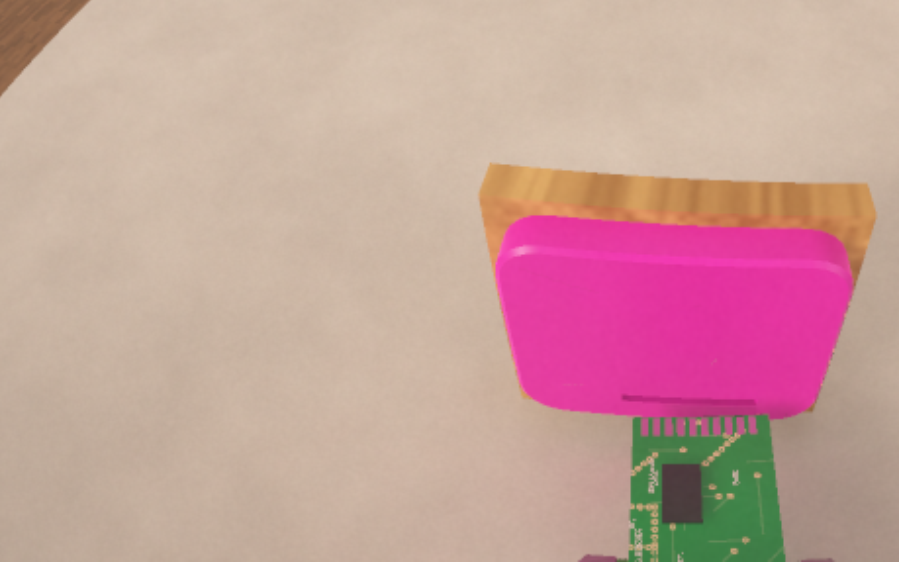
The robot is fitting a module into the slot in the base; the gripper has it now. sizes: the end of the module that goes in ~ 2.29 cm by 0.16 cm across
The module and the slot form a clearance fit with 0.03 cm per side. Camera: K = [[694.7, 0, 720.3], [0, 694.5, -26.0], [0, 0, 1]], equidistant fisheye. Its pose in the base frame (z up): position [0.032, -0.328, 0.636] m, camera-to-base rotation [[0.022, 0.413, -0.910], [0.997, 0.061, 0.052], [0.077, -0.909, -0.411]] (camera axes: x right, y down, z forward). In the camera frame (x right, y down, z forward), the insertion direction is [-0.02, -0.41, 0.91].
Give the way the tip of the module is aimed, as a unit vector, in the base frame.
[-1.00, -0.03, -0.01]
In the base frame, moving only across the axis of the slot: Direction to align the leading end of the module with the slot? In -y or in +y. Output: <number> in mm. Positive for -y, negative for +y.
2.0
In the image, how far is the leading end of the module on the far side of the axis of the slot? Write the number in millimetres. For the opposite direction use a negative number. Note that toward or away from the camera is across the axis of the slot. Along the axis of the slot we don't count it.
-0.4
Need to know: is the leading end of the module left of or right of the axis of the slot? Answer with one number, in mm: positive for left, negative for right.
-2.0
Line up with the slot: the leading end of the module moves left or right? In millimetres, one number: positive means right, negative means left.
-2.0
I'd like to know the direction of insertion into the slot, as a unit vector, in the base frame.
[-1.00, 0.00, 0.00]
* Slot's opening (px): [689, 401]
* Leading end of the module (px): [700, 418]
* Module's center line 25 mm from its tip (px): [706, 549]
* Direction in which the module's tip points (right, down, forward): [-0.05, -0.41, 0.91]
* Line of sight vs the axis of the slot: 60 degrees
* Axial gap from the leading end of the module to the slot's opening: 3.8 mm
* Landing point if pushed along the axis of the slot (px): [700, 400]
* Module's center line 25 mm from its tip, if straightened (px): [701, 549]
